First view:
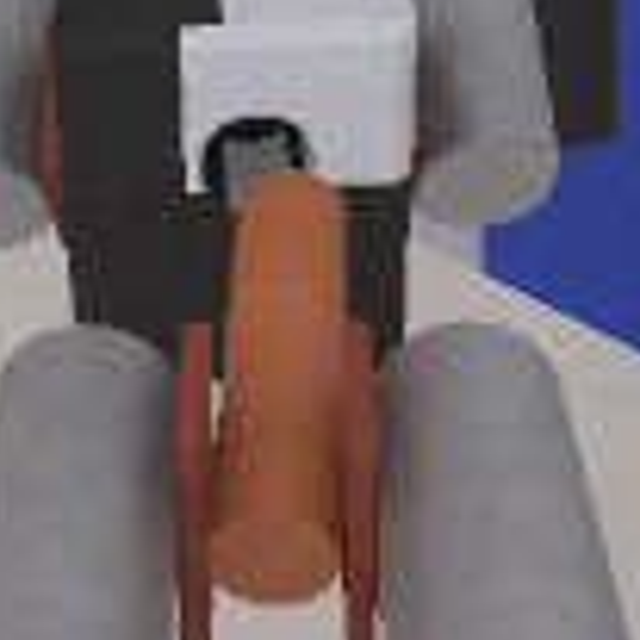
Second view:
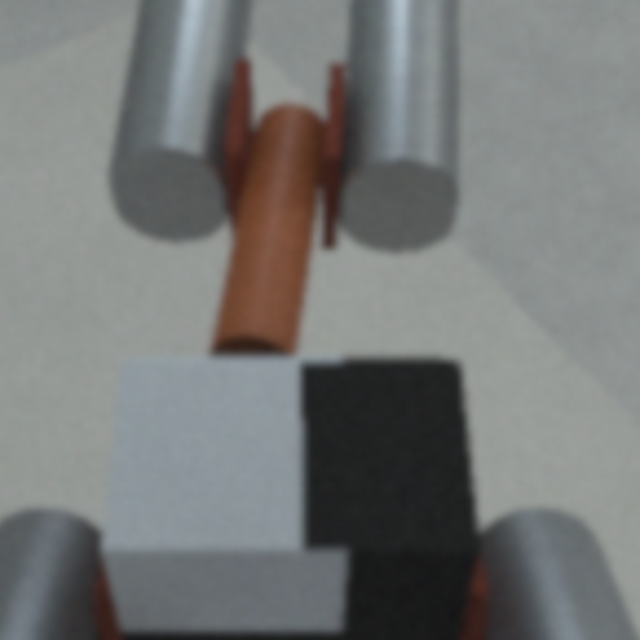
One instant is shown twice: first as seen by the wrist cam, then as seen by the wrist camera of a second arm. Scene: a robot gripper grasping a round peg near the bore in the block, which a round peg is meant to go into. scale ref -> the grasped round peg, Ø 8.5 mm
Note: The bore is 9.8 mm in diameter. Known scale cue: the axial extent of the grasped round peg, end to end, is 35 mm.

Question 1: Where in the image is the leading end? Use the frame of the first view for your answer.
(292, 213)
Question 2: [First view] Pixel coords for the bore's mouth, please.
(257, 164)
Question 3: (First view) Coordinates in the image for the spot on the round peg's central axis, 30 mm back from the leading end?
(276, 497)
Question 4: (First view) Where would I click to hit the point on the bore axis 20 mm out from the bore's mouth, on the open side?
(274, 314)
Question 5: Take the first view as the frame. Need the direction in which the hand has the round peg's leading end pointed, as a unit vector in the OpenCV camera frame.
[0.05, -0.54, 0.84]
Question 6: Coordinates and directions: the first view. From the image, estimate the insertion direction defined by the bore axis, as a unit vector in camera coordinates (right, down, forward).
[-0.07, -0.49, 0.87]
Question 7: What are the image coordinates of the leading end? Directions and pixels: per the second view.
(251, 363)
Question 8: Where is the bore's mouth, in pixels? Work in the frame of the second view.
(274, 426)
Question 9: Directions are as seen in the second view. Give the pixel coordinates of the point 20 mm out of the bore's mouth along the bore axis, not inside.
(276, 267)
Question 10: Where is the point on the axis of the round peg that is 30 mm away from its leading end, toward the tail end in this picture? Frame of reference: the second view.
(287, 161)
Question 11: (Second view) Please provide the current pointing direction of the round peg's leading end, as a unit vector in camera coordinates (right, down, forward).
[-0.12, 0.74, -0.66]
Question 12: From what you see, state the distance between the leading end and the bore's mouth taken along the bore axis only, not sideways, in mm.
7.4 mm
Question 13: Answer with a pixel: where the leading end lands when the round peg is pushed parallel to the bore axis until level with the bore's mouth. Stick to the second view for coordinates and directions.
(250, 426)
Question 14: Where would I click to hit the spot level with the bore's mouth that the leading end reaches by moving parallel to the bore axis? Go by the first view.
(284, 162)
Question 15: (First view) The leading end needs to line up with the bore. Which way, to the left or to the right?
Left
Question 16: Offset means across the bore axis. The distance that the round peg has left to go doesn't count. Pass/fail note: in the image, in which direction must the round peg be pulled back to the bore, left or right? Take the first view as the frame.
Left
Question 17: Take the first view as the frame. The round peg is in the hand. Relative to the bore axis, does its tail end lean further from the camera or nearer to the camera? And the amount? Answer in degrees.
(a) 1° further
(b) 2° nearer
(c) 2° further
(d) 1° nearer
c
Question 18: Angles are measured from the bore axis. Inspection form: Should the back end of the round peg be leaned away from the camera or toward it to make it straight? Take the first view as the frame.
The back end should be leaned 2° toward the camera.
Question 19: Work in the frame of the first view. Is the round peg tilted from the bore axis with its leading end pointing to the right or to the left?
Right
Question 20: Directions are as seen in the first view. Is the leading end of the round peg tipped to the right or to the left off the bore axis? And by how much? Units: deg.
Right, 7°
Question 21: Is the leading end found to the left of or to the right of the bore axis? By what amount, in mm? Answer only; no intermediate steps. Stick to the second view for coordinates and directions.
Left, 2.3 mm
